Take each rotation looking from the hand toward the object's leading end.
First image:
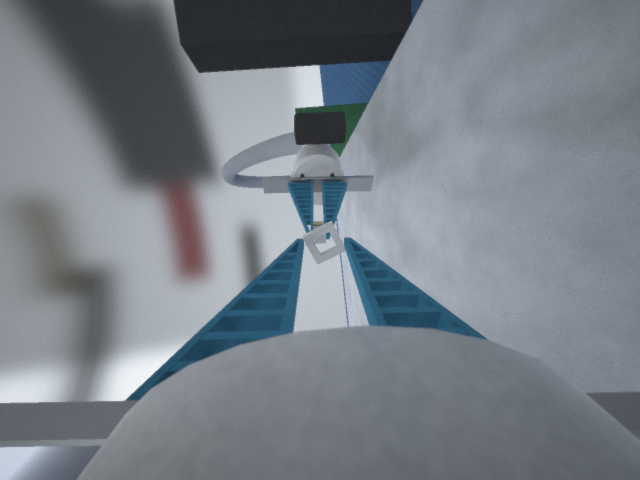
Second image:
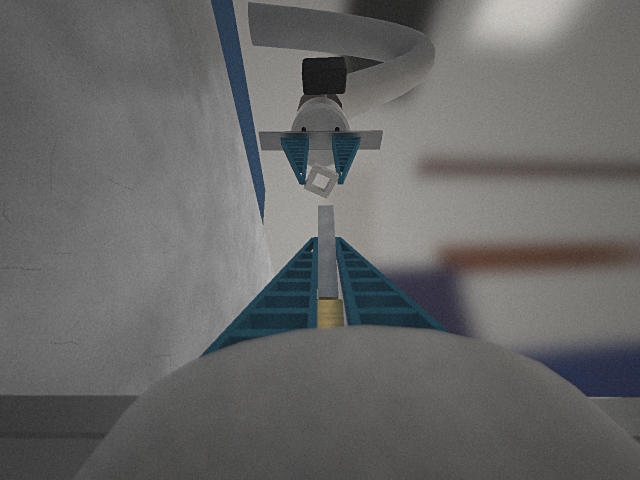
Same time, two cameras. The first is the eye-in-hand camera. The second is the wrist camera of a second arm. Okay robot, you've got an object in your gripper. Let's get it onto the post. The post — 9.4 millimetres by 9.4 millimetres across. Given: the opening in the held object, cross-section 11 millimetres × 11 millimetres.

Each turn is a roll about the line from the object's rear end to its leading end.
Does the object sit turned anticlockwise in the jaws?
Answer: Yes
